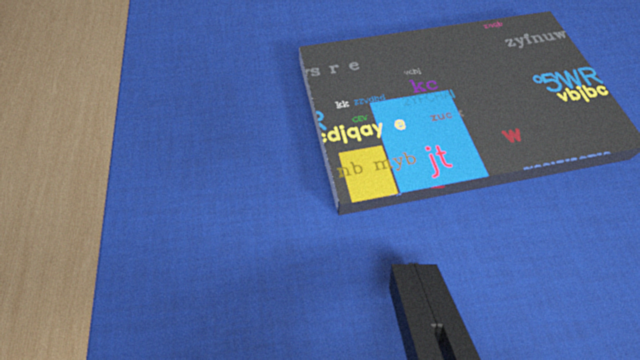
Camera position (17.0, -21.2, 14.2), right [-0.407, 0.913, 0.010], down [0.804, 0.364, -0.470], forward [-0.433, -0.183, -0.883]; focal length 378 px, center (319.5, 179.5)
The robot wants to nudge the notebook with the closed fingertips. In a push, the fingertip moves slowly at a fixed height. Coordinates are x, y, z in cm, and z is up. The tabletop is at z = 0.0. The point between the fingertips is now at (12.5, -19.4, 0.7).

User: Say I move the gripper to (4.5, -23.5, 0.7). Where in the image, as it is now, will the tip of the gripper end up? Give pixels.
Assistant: (379, 82)

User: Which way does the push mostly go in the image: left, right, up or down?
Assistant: up

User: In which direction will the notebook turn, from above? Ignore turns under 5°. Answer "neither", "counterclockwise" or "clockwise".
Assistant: clockwise

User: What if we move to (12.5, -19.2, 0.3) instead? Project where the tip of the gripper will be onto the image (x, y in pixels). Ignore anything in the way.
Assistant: (415, 279)

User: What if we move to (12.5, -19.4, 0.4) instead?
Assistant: (409, 276)
